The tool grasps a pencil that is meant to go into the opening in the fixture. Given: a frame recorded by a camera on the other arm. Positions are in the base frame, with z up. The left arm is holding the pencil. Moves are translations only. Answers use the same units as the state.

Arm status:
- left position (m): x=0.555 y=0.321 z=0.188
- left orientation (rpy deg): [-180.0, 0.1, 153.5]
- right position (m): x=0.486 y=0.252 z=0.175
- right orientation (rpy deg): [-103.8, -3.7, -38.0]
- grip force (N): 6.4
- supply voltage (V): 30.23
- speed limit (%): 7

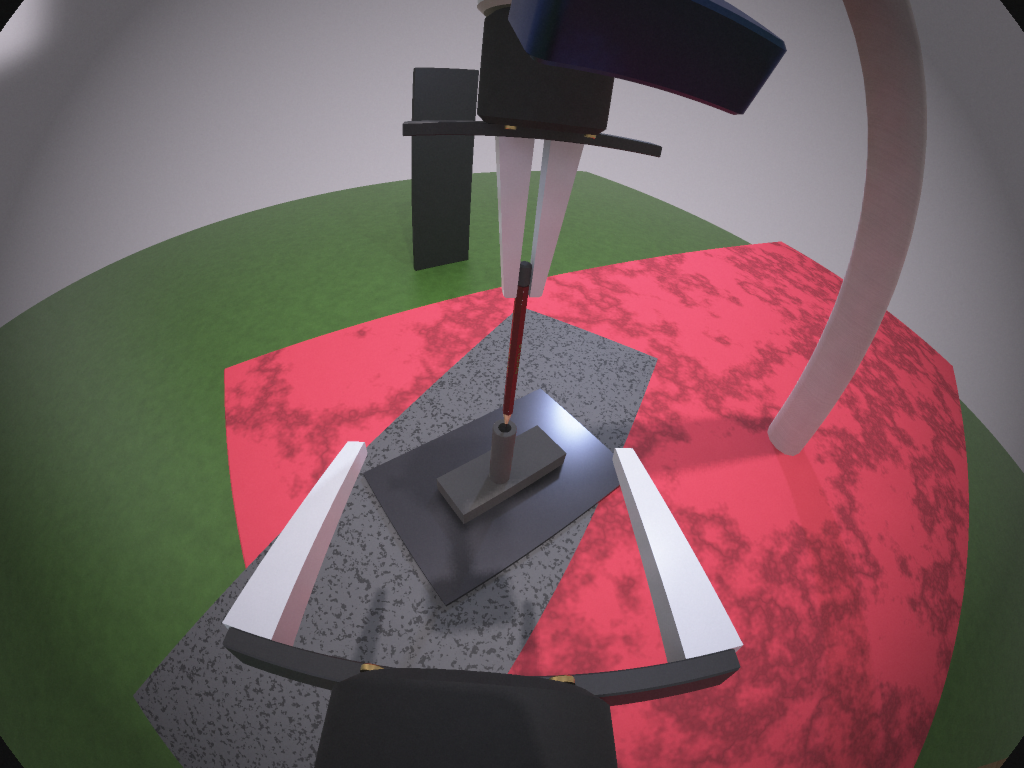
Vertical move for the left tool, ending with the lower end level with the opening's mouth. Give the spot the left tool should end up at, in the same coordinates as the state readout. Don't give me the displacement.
x=0.555 y=0.321 z=0.187

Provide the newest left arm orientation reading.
[-180.0, 0.1, 153.5]

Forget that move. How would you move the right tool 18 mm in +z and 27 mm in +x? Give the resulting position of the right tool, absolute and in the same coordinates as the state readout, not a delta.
x=0.513 y=0.252 z=0.193
